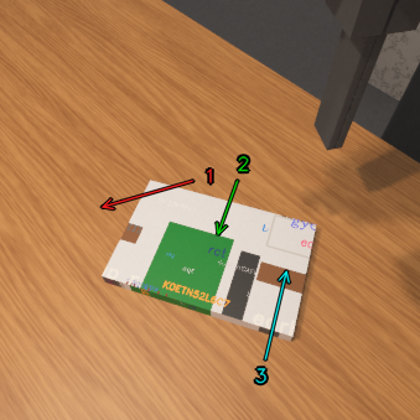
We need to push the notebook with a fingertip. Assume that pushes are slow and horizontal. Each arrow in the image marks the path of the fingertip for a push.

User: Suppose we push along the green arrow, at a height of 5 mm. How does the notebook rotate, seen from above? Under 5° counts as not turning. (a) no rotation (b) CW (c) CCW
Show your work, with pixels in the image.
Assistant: The push goes from (237, 180) to (218, 233).
In the image, it goes mostly down.
The center of mass is at (213, 252).
The push's line passes through the center of mass.
Pushing down, through the center of mass, slides it with almost no turn.
Answer: a
